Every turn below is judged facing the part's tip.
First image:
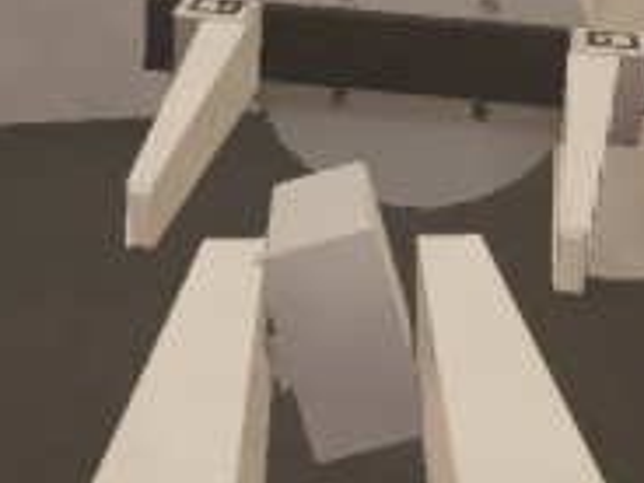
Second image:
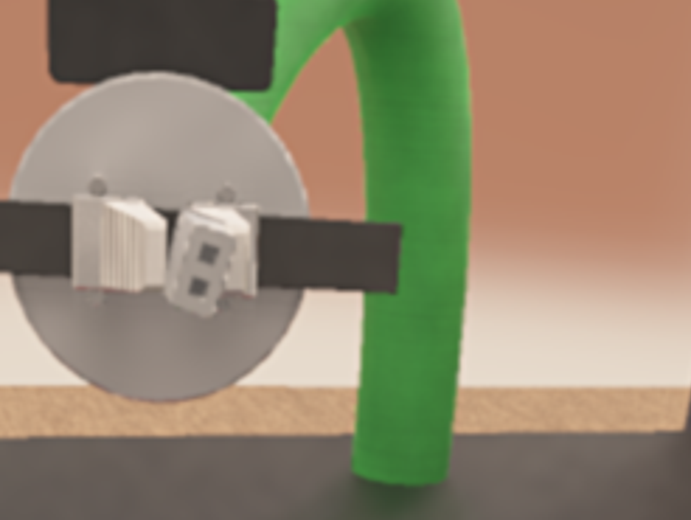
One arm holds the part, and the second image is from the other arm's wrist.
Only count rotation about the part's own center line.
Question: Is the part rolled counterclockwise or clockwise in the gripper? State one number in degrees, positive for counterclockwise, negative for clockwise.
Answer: -15
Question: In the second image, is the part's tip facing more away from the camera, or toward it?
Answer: Toward
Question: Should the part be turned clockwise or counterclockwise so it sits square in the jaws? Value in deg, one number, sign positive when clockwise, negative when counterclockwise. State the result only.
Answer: -15
